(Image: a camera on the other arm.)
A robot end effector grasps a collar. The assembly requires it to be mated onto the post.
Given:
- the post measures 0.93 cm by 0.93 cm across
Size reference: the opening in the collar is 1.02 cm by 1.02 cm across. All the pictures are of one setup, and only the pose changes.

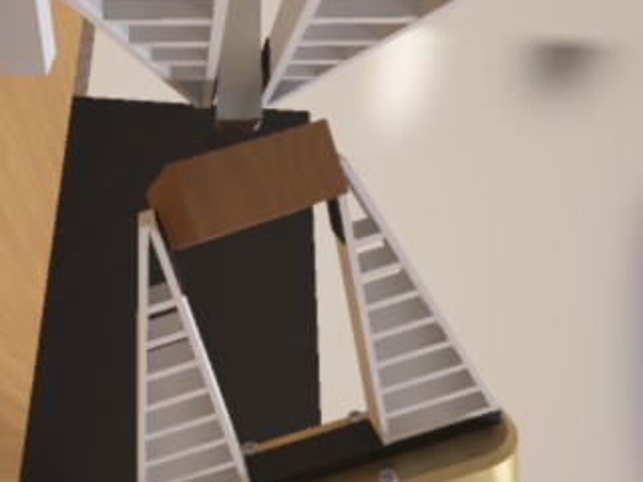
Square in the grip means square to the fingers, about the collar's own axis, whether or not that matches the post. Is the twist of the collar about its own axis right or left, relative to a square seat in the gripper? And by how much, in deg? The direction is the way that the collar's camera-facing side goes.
14° right
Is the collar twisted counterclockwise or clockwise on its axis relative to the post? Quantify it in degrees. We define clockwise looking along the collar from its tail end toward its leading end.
14° clockwise
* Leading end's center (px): (227, 159)
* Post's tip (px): (238, 130)
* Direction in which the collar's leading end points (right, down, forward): [-0.31, -0.95, -0.06]
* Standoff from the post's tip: 6.0 mm

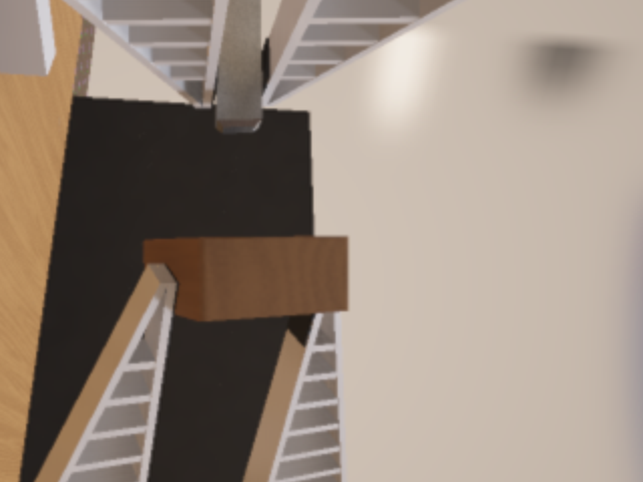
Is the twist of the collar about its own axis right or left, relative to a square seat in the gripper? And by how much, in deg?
0°
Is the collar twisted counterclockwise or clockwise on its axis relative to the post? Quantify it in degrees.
24° clockwise
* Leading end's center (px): (239, 238)
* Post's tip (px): (238, 130)
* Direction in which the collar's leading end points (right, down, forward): [-0.02, -1.00, -0.07]
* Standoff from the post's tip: 23.4 mm

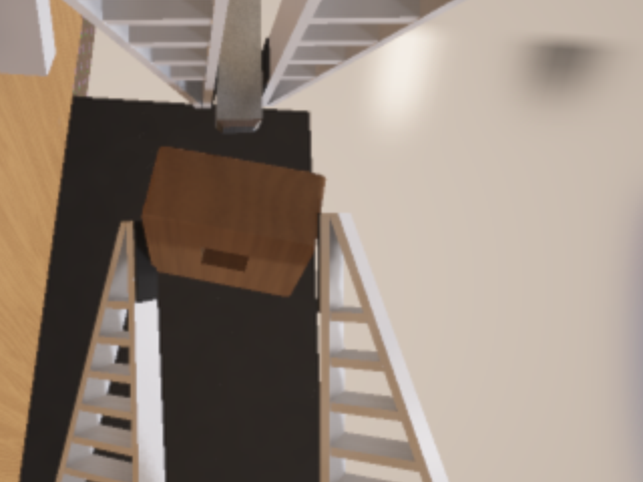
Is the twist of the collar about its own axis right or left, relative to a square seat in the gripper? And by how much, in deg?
29° right
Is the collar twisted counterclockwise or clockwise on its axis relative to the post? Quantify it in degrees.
1° counterclockwise
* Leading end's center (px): (236, 197)
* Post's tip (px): (238, 130)
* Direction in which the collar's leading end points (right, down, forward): [0.20, -0.93, 0.29]
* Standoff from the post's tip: 14.2 mm

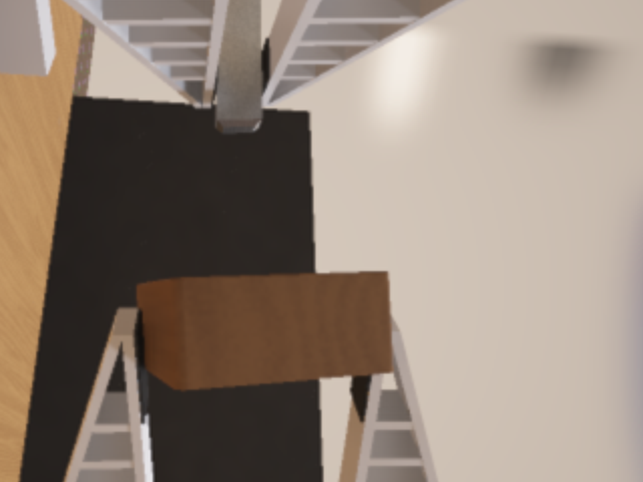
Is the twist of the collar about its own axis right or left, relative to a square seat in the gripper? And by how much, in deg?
15° right
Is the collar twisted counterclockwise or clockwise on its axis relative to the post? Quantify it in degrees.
15° clockwise
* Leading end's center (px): (248, 278)
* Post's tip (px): (238, 130)
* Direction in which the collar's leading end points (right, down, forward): [-0.04, -1.00, 0.02]
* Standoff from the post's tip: 30.6 mm
